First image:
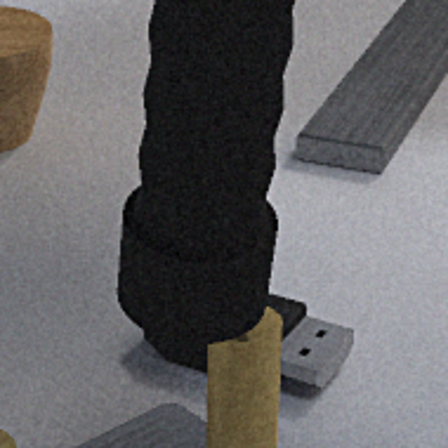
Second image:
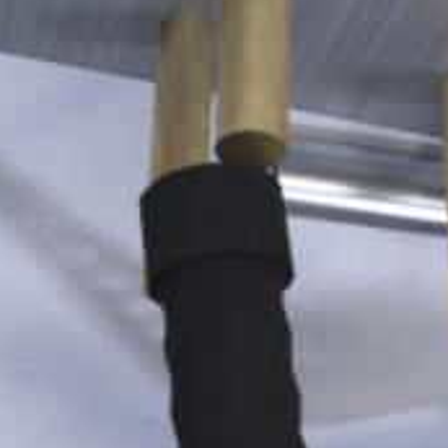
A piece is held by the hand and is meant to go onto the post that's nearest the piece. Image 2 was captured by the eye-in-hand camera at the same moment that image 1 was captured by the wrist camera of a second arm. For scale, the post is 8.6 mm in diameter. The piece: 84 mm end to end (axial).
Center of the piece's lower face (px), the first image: (191, 298)
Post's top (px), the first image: (245, 321)
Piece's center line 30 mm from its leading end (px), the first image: (217, 64)
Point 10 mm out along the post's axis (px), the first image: (247, 245)
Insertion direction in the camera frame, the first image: [0.00, 0.86, 0.50]
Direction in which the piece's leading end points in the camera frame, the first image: [-0.08, 0.79, 0.61]
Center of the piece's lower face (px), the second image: (210, 196)
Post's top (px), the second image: (251, 150)
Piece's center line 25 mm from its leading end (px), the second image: (234, 397)
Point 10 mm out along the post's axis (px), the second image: (249, 225)
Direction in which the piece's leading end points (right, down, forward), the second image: [-0.13, -0.90, 0.42]
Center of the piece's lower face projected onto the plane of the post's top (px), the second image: (211, 169)
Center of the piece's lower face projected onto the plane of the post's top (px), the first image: (191, 326)
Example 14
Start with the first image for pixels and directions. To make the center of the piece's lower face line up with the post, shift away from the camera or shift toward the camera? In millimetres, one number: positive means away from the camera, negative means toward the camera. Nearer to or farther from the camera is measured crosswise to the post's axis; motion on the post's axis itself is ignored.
1.2
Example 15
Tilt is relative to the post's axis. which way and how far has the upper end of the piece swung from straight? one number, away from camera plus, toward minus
-7°
